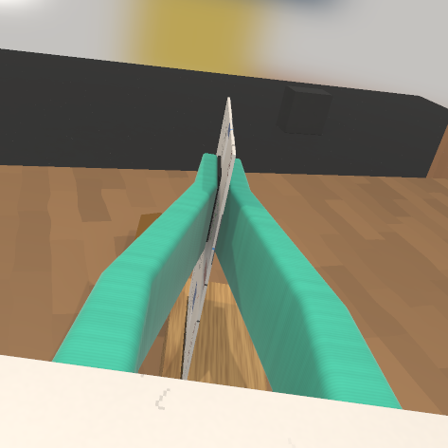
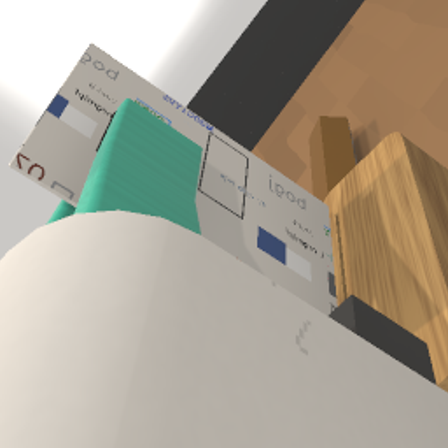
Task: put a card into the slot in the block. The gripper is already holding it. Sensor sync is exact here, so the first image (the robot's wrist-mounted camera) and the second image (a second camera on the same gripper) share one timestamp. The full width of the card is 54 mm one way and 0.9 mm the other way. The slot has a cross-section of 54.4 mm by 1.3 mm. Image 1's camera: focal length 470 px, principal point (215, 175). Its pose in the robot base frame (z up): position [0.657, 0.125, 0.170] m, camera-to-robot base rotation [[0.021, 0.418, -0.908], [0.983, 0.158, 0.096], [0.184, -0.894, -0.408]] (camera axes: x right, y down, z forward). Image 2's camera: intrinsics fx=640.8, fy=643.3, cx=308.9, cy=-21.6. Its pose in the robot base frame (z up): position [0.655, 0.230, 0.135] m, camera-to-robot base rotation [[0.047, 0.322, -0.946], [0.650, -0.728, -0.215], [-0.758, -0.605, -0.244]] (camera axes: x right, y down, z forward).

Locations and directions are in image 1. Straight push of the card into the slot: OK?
Yes. It's lined up and straight, so slide it straight in.
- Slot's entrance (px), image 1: (184, 342)
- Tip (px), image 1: (186, 334)
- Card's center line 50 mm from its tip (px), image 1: (210, 221)
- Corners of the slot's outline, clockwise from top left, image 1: (187, 297), (189, 297), (182, 400), (178, 400)
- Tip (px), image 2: (333, 275)
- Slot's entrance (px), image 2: (344, 283)
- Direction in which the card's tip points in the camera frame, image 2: [0.76, 0.60, 0.24]
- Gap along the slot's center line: 0.38 cm
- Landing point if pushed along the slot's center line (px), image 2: (344, 283)
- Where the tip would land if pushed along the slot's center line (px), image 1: (185, 342)
